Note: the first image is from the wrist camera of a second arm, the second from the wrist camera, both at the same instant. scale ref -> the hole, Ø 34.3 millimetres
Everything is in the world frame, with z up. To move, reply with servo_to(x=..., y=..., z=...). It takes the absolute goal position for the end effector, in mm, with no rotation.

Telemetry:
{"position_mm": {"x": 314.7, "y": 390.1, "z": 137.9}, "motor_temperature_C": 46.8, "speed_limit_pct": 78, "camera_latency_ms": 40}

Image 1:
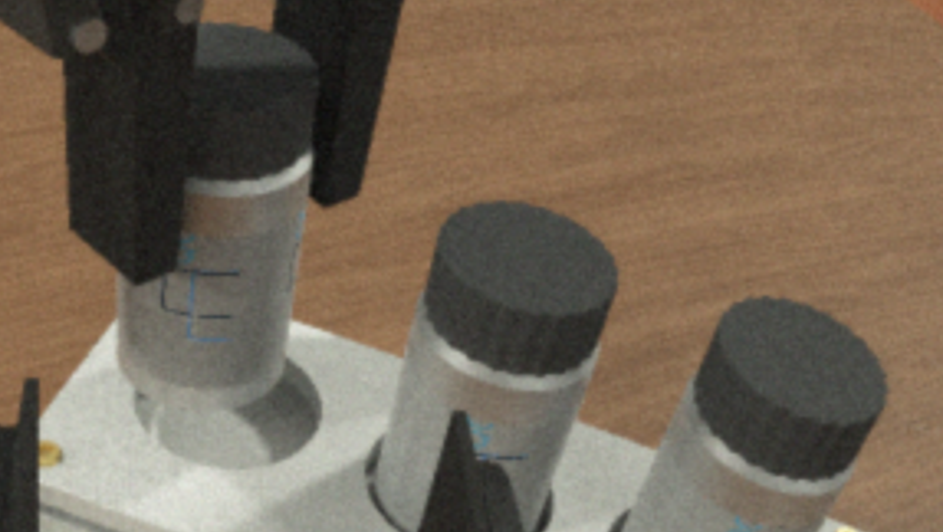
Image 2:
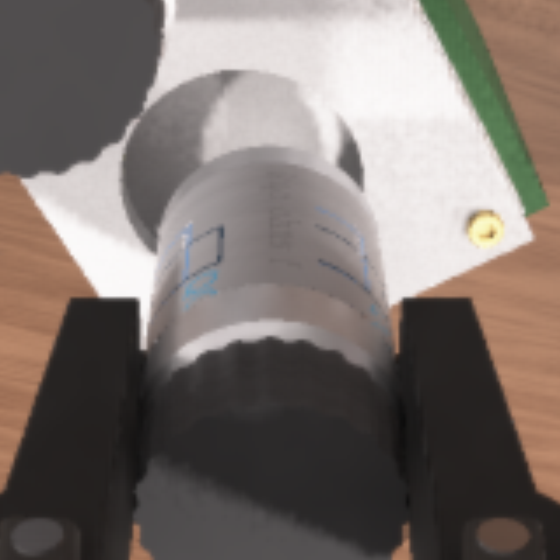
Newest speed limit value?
78%

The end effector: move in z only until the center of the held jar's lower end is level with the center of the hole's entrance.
servo_to(x=314.7, y=390.1, z=129.9)

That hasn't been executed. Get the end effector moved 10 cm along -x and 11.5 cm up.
servo_to(x=214.7, y=390.1, z=252.9)
